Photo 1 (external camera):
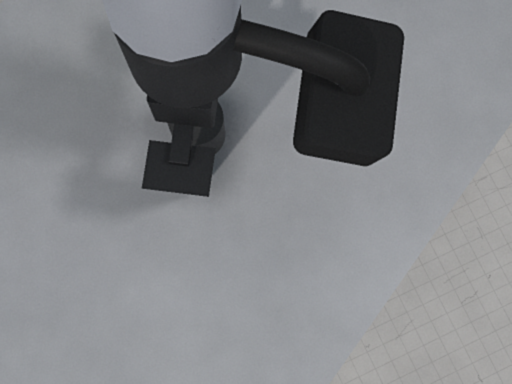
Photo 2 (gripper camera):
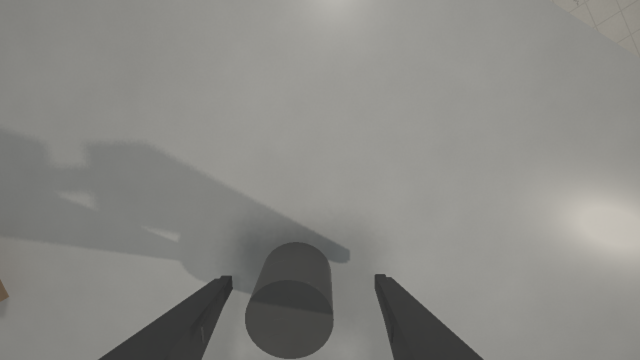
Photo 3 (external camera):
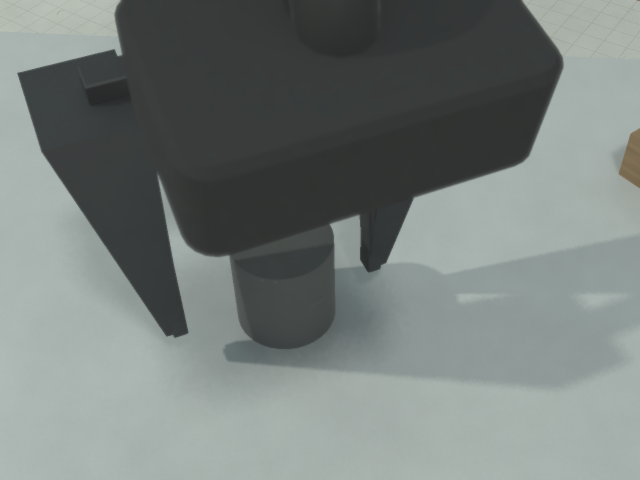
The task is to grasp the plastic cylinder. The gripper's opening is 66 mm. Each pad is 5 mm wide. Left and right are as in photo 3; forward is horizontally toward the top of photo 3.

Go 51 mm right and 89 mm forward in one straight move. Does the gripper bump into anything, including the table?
Yes.
